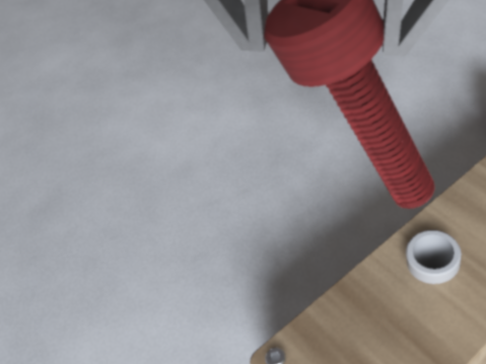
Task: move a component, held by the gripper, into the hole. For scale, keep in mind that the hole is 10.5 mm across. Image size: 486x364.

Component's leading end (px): [414, 191]
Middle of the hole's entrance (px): [433, 251]
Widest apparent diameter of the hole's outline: 42 px
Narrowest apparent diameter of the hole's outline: 34 px
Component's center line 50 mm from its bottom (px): [312, 7]
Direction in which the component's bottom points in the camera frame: [0.42, 0.64, 0.65]
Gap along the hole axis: 25.7 mm
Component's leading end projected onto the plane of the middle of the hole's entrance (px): [414, 256]
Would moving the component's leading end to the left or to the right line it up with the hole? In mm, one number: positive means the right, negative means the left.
4.8
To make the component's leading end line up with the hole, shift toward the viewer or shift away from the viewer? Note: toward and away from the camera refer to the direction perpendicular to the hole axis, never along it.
Away
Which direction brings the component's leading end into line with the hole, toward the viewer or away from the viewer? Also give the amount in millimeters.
Away, 1.6 mm
